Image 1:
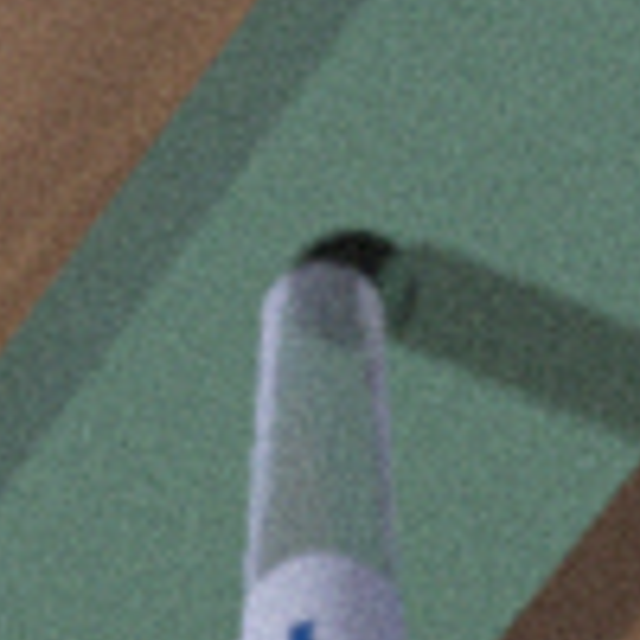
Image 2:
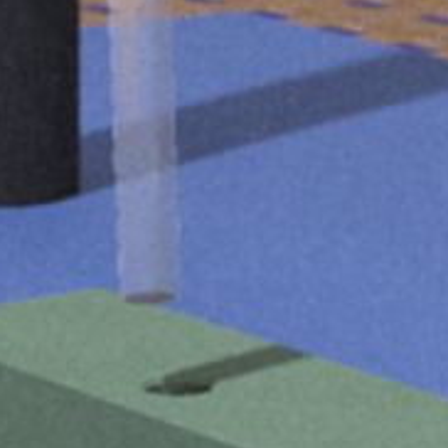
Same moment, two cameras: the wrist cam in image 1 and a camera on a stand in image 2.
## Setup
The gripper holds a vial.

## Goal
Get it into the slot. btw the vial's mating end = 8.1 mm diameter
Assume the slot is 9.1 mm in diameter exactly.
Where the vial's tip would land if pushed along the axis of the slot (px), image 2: [150, 388]

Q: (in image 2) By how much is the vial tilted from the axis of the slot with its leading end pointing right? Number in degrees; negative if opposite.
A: 2

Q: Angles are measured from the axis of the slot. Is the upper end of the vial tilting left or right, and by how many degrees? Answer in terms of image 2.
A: Left, 2 degrees
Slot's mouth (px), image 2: [178, 386]
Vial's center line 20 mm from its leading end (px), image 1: [323, 431]
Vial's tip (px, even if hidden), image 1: [322, 315]
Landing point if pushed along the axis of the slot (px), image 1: [321, 250]
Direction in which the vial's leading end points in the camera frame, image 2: [0.02, 0.99, 0.12]
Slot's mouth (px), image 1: [355, 292]
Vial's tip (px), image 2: [150, 297]
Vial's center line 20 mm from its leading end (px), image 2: [144, 149]

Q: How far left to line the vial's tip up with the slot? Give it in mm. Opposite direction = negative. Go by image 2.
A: -3.8

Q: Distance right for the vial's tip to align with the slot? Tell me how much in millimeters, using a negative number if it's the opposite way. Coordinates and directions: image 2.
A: 3.8
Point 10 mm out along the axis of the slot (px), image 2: [178, 312]

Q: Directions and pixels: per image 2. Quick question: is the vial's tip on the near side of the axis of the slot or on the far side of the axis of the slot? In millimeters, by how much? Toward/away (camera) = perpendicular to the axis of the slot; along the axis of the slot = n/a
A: 1.2 mm to the near side
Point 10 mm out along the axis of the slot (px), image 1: [358, 346]

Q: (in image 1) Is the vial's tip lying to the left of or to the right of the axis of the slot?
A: Left

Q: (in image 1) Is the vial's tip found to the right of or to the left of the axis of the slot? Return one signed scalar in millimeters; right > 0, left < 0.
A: -2.3

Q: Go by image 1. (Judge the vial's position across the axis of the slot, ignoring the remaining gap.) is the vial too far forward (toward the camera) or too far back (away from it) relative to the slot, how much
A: too far forward, 3.3 mm

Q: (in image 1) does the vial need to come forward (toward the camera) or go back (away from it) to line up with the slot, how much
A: back, 3.3 mm
